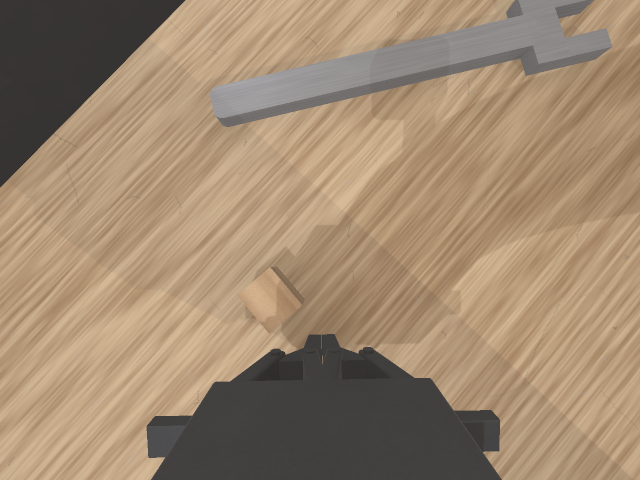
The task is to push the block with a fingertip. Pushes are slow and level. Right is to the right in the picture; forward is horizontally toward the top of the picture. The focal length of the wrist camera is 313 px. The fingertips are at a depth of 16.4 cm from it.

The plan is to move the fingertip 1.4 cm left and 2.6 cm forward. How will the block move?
It slides, and turns counterclockwise by about 30° (seen from above).

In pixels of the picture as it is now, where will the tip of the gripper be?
(295, 300)

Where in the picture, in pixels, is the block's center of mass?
(273, 297)

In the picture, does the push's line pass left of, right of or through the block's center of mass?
Right of it
